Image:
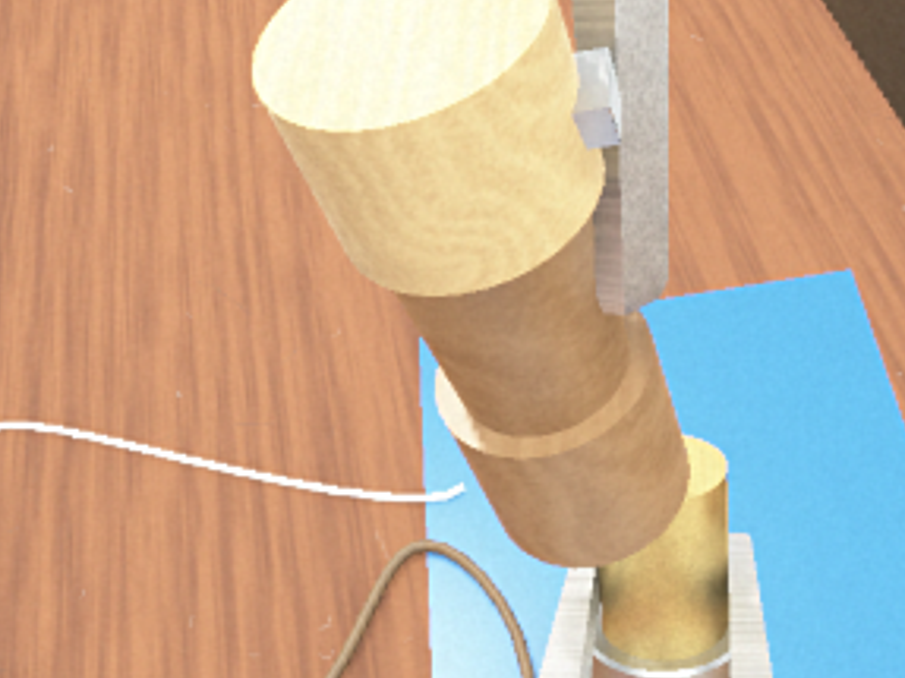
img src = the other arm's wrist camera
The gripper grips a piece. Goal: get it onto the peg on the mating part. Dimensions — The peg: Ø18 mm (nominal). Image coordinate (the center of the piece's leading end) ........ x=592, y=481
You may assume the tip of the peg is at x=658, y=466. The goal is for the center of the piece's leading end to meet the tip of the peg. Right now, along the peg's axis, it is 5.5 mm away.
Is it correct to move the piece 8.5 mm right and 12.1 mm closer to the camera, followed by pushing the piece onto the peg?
Not yet. That move goes the wrong way. Swing the piece's tail end 10° right and 25° farther from the camera, pivoting on its leading end. Shift the piece 8.5 mm right and 12.1 mm farther from the camera. Then guide it straight on.
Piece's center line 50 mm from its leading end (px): x=466, y=181
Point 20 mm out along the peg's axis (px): x=653, y=328
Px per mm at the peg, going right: 7.6
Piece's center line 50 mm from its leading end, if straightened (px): x=563, y=66
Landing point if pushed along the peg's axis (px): x=594, y=519
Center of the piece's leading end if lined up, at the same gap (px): x=657, y=430
